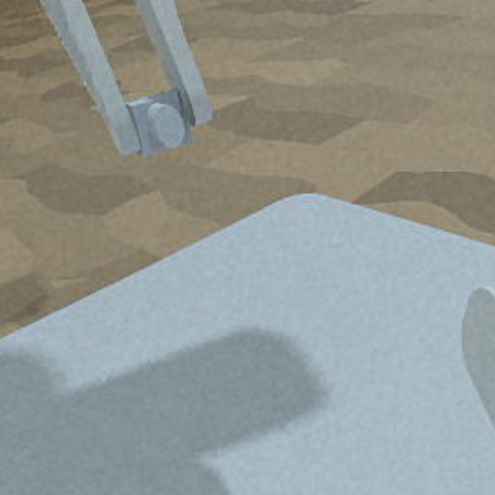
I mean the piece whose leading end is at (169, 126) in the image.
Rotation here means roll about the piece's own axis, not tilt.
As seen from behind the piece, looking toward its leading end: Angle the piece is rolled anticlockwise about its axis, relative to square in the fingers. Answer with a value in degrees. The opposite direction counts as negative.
7

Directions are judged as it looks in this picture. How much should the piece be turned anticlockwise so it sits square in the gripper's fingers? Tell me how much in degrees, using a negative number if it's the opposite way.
7

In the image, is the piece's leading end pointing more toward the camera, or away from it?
Toward

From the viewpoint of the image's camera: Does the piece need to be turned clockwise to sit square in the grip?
No

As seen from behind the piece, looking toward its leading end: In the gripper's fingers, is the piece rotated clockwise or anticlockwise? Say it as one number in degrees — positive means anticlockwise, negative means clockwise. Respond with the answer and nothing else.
7
